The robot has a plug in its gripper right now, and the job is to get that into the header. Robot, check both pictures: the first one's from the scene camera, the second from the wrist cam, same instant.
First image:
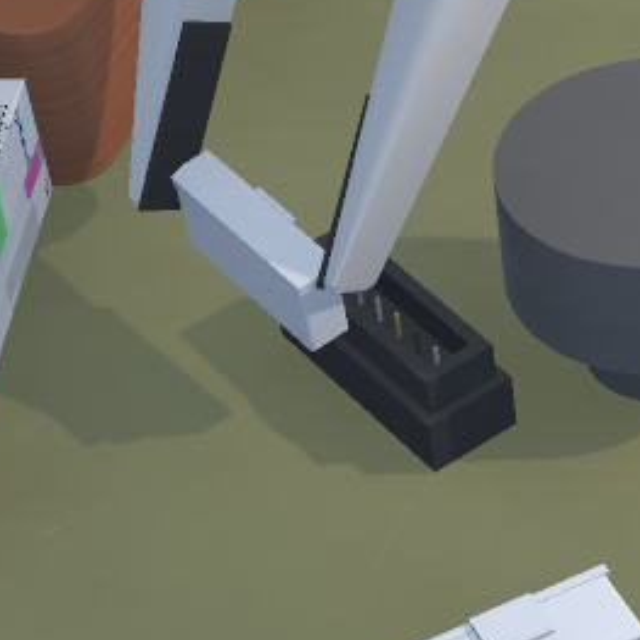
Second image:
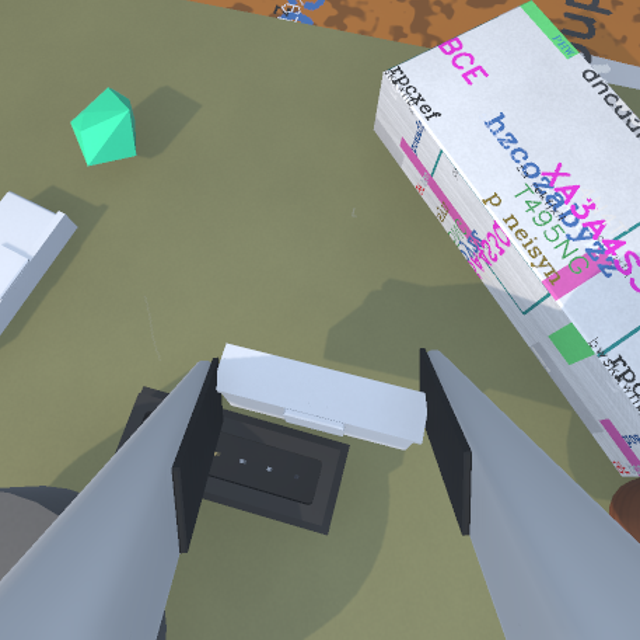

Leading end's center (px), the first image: (268, 285)
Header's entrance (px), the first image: (385, 300)
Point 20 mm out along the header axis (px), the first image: (373, 217)
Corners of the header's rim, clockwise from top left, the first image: (304, 257), (343, 236), (469, 344), (430, 367)
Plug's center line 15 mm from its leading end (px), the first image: (254, 227)
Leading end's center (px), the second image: (321, 407)
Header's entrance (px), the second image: (227, 457)
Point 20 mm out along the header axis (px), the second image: (211, 454)
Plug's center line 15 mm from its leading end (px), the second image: (321, 394)
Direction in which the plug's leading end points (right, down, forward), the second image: [-0.03, 0.45, 0.89]
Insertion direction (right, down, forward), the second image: [-0.05, 0.38, 0.92]
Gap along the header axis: 1.6 mm
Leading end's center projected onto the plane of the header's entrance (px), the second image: (321, 408)
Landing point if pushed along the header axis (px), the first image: (269, 291)

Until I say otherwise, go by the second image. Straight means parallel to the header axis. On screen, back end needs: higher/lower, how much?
Lower, 4°

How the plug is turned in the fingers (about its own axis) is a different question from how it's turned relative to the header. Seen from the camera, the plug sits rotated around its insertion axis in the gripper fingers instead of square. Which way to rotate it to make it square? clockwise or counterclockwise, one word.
counterclockwise

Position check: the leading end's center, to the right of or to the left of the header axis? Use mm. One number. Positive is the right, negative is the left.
19.6

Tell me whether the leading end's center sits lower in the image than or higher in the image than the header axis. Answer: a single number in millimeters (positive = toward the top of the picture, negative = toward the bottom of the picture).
9.9

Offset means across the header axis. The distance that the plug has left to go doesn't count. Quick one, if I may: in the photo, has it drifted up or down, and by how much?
Up, 9.9 mm

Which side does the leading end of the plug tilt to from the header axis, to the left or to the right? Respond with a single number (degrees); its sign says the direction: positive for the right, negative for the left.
1

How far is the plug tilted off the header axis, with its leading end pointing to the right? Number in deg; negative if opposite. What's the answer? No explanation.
1

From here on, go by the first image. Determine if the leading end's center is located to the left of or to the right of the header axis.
Left
